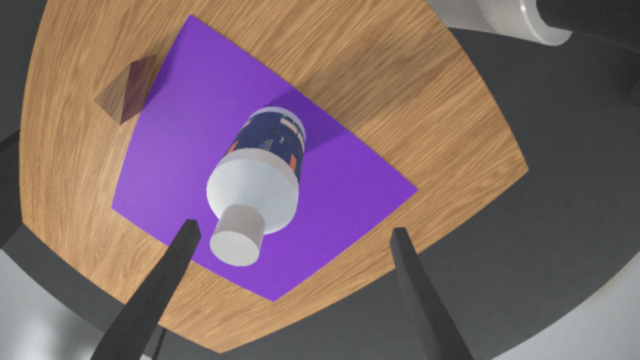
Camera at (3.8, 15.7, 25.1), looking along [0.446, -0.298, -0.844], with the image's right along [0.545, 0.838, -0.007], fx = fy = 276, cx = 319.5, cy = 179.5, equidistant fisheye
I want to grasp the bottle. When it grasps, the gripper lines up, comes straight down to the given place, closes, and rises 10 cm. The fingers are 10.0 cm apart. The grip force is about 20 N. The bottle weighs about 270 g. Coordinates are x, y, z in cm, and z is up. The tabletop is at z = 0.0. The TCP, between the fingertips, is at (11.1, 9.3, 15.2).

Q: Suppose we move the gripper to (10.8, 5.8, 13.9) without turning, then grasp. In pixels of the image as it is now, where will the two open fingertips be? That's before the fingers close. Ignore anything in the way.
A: (170, 232) and (330, 242)

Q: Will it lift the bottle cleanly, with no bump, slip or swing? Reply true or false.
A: true
